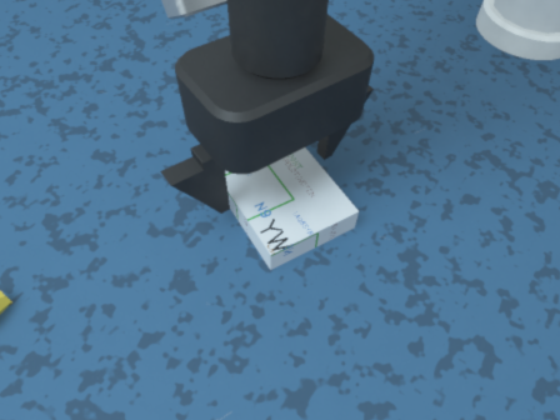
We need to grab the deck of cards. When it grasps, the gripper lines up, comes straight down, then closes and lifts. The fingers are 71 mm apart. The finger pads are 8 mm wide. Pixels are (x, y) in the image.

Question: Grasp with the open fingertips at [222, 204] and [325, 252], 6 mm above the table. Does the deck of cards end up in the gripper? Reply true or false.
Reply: false
